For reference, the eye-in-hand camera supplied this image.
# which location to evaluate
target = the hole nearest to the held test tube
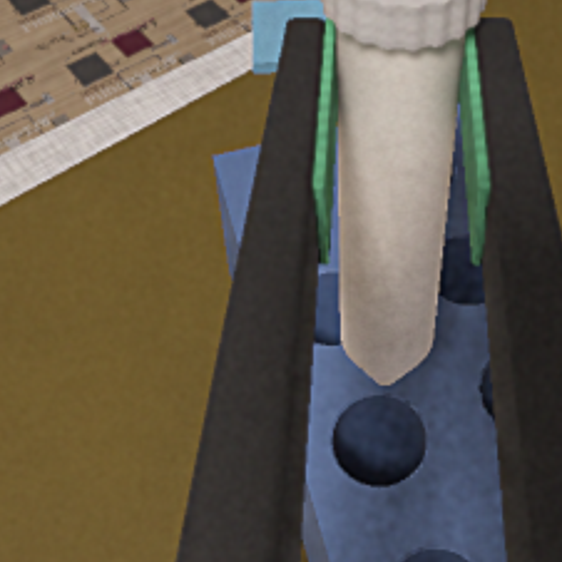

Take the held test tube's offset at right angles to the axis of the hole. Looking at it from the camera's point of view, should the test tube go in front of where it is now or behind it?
front
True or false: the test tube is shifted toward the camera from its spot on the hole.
False
